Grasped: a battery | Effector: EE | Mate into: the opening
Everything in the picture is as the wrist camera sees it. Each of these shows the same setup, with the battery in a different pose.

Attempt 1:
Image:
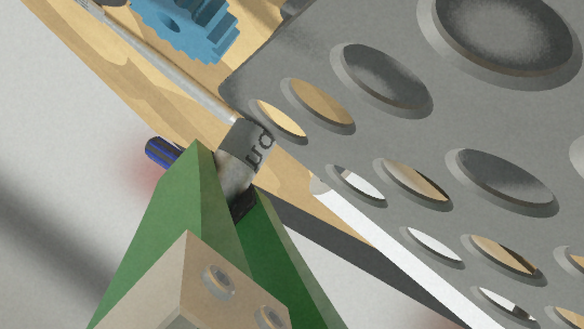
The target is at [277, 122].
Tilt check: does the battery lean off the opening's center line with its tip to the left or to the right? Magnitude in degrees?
3.7° left

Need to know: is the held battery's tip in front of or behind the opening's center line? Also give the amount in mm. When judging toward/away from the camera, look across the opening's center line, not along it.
18 mm behind

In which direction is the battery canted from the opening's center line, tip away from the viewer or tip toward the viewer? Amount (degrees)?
1.4° toward
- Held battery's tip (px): [257, 130]
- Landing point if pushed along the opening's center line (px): [258, 128]
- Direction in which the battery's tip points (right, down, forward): [0.55, -0.82, 0.18]

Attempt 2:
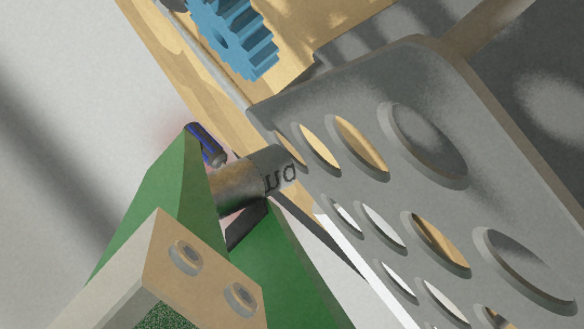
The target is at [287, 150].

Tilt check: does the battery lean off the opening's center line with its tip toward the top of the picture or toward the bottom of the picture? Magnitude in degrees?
14.4° down

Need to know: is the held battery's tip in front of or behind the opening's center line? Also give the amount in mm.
6 mm in front

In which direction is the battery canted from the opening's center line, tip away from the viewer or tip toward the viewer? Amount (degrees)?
17.4° away
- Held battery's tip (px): [282, 164]
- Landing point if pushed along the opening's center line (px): [294, 153]
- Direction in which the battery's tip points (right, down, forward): [0.86, -0.35, 0.38]

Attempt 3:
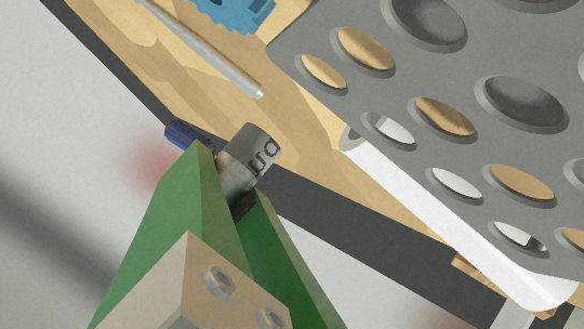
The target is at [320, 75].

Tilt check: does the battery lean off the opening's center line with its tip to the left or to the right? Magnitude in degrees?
3.3° right

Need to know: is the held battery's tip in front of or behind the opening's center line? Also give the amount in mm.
0 mm

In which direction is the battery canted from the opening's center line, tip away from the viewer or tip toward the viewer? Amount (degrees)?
2.5° toward
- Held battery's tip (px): [264, 136]
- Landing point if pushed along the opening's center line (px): [314, 70]
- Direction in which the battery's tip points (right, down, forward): [0.65, -0.75, 0.15]

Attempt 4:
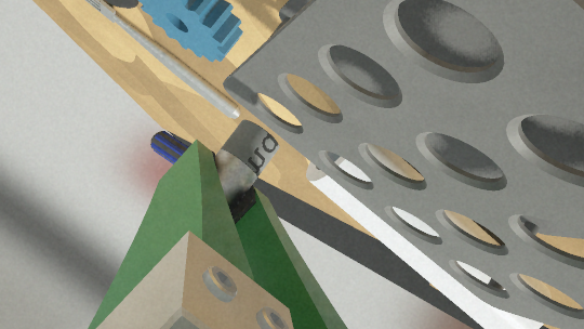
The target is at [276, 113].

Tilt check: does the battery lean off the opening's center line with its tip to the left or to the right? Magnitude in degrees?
0.0°

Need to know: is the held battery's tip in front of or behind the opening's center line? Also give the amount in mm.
0 mm

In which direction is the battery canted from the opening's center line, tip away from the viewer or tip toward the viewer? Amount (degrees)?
0.0°
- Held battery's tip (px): [261, 133]
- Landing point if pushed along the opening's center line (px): [276, 113]
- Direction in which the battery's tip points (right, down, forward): [0.60, -0.77, 0.20]

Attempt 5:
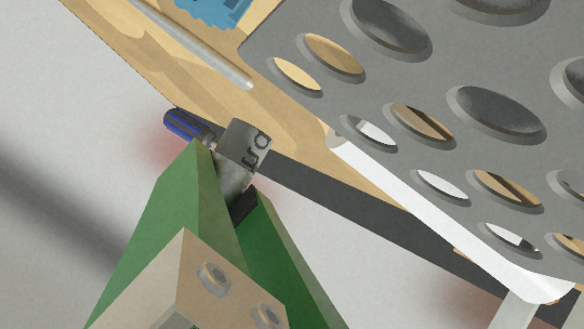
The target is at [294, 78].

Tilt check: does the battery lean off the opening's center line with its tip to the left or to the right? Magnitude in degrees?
4.2° left

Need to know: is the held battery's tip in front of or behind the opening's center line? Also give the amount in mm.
5 mm behind

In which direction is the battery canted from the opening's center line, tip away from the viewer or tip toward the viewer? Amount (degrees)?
5.1° toward
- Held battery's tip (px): [253, 128]
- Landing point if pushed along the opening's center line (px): [287, 79]
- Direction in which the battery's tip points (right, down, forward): [0.51, -0.86, 0.07]

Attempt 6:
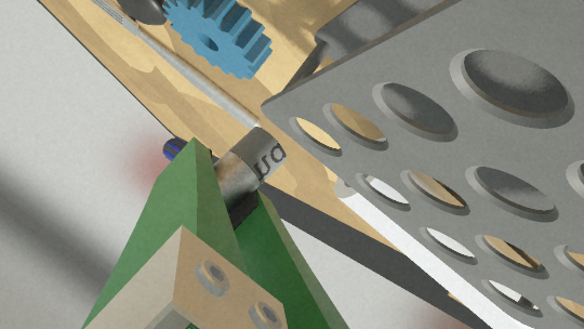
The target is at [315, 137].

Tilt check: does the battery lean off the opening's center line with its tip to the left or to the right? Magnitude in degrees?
9.7° right

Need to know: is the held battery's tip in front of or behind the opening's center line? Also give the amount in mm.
4 mm in front

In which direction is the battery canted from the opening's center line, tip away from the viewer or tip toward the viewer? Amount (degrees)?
3.4° away
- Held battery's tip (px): [270, 143]
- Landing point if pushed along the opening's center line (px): [291, 115]
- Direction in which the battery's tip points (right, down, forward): [0.73, -0.65, 0.23]

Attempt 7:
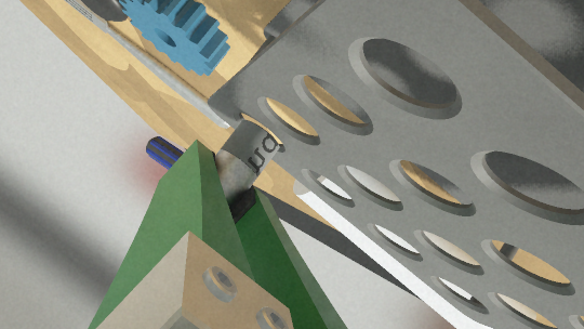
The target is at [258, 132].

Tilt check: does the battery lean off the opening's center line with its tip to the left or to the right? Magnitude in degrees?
0.0°

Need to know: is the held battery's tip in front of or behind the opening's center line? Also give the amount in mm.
4 mm in front

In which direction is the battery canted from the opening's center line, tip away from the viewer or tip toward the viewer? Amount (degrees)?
0.0°
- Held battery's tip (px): [261, 133]
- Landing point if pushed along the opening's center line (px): [262, 131]
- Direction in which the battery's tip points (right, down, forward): [0.60, -0.77, 0.20]

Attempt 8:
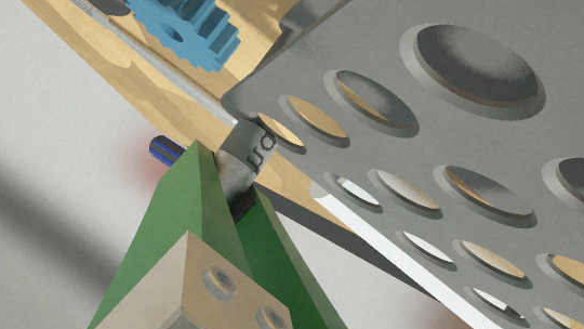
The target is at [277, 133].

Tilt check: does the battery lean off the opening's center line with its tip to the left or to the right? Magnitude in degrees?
1.2° left

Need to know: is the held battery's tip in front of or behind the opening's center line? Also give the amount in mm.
10 mm behind

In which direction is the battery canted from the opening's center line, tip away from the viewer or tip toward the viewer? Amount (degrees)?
0.7° toward
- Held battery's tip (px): [259, 131]
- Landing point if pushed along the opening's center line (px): [259, 131]
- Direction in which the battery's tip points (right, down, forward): [0.58, -0.80, 0.18]
